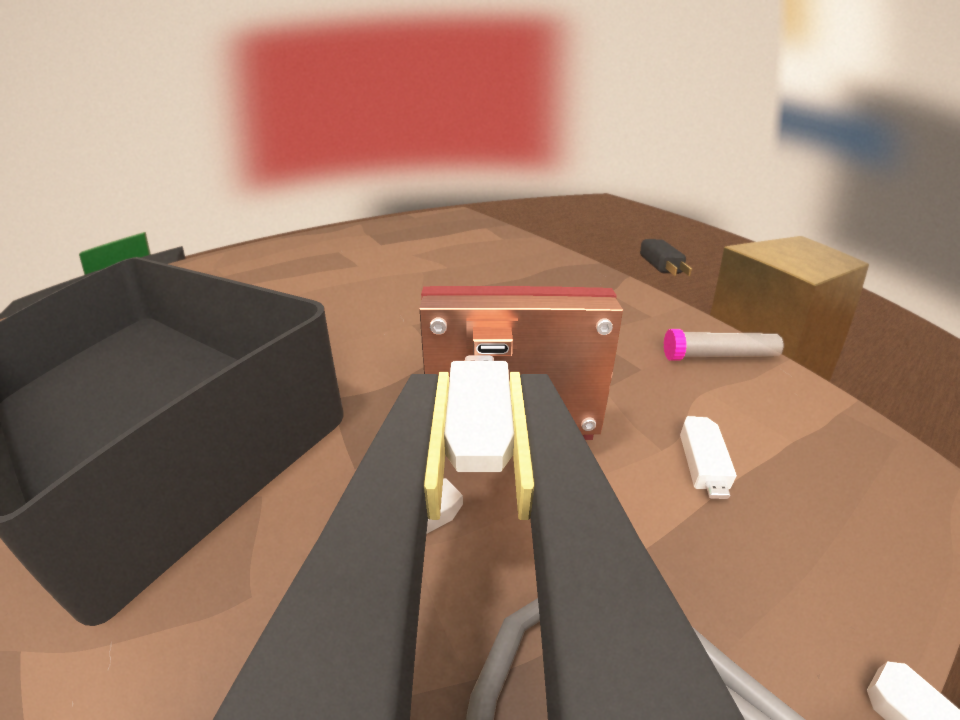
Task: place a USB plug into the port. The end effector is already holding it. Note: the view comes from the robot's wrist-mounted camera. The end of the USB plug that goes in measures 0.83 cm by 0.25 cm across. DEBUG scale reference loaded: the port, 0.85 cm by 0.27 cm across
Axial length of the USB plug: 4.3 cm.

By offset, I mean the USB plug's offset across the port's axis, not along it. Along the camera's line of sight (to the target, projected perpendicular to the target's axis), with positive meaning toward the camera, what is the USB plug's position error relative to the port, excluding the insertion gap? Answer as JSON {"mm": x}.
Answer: {"mm": -3}

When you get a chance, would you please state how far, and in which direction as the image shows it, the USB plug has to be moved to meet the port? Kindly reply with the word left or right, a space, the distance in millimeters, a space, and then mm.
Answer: right 4 mm

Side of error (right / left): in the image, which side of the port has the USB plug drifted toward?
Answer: Left

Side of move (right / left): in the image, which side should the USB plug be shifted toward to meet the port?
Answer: Right
